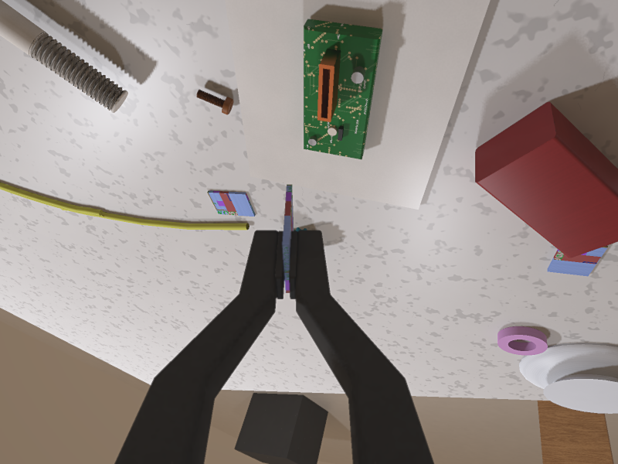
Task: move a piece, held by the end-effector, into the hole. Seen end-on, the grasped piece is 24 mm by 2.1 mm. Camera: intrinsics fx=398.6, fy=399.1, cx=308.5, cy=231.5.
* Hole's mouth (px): (325, 94)
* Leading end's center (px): (290, 209)
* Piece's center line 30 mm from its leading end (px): (287, 266)
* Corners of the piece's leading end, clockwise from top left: (286, 184), (292, 184), (293, 231), (288, 231)
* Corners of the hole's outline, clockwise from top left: (322, 68), (330, 69), (327, 118), (320, 117)
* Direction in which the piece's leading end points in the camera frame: [0.00, -0.68, 0.73]
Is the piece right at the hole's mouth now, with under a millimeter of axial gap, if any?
No
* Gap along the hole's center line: 59 mm
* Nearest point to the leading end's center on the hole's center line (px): (288, 185)
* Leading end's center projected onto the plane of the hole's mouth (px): (325, 119)
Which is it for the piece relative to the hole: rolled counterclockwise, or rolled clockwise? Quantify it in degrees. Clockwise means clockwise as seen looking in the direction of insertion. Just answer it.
Counterclockwise, 2°
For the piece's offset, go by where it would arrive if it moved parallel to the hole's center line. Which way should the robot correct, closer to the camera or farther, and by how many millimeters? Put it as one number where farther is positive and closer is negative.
-12 mm
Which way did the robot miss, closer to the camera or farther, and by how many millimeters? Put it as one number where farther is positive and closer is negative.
+12 mm
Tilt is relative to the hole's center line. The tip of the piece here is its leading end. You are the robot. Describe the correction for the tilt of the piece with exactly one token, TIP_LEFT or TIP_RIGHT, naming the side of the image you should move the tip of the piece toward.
TIP_RIGHT
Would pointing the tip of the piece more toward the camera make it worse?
No
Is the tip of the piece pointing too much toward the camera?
No
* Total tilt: 17°
